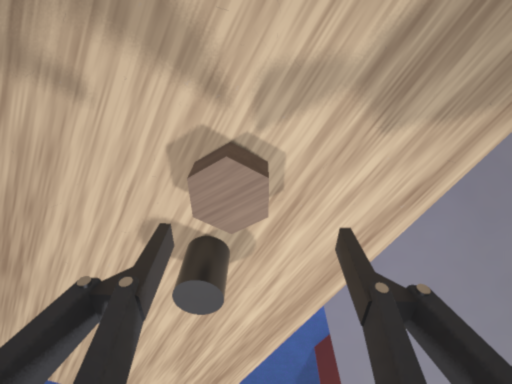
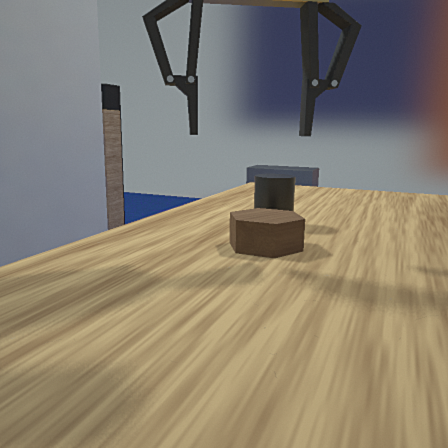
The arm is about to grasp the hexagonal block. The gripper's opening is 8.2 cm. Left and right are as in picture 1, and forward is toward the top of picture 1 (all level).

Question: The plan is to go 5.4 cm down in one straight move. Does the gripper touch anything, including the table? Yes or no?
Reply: No
